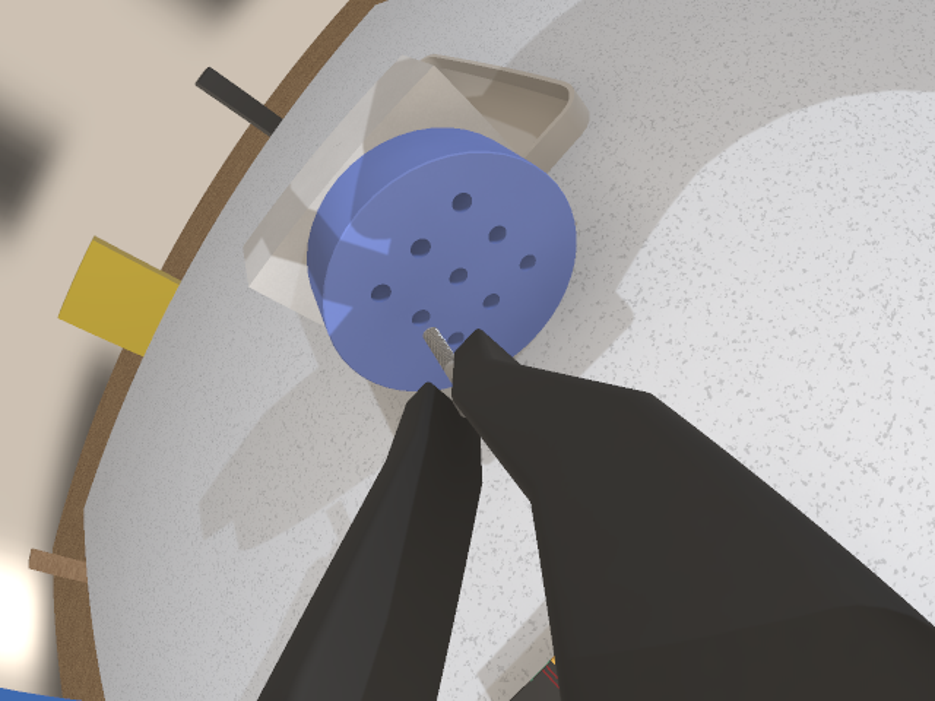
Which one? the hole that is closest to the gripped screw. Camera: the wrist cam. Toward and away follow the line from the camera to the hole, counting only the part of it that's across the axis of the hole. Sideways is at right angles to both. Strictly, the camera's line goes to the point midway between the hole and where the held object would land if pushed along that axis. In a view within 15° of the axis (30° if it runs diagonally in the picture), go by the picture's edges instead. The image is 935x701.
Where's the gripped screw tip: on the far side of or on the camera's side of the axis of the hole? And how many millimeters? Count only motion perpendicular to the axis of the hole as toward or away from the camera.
Camera's side, 0.3 mm
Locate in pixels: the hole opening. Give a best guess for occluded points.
(421,318)
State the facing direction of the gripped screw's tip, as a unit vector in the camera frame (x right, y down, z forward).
[-0.45, -0.65, 0.62]
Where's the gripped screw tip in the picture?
(430,333)
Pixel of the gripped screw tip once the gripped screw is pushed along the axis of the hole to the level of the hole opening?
(420,317)
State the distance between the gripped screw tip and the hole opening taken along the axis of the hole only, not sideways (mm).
8.1 mm
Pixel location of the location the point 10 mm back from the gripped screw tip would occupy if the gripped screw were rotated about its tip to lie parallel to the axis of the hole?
(444,354)
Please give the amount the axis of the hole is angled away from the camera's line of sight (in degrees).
41°
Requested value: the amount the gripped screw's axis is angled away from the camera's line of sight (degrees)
48°
